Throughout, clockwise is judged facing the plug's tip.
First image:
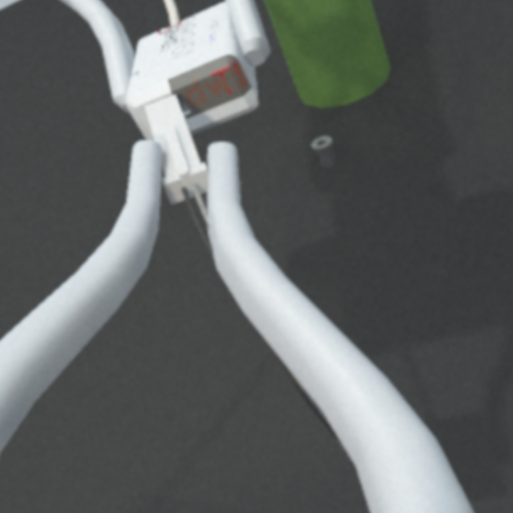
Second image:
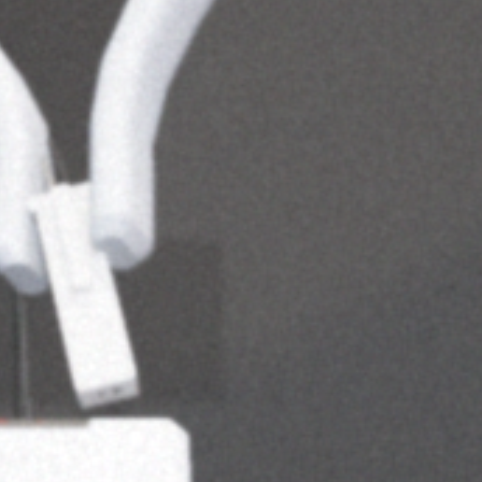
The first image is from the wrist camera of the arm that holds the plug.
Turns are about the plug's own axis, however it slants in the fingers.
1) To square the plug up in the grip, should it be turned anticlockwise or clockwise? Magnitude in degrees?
19° anticlockwise

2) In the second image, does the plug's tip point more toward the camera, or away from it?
Toward
